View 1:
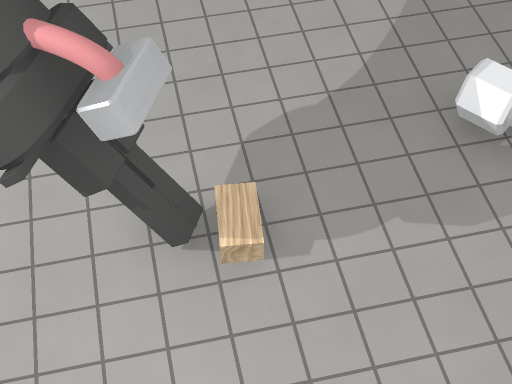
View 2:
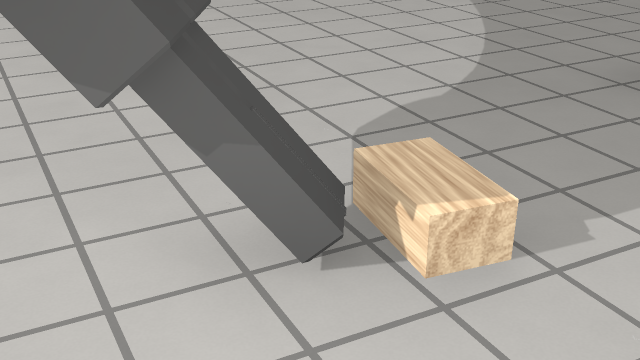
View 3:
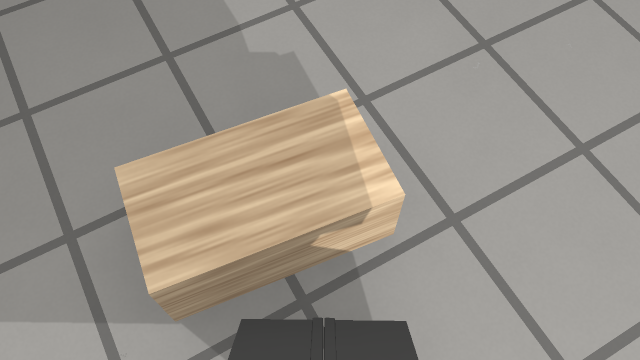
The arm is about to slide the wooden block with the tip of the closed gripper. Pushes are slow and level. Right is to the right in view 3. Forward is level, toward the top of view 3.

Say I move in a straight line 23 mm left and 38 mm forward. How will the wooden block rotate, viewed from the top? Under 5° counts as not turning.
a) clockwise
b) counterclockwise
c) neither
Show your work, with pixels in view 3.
The push goes from (323, 353) to (212, 168).
In view 3, it goes mostly up.
The center of mass is at (262, 202). Projected to the push's height, it's at (263, 207).
The push's line passes left of the center of mass.
Pushing up, left of the center of mass, turns it clockwise.
Answer: a
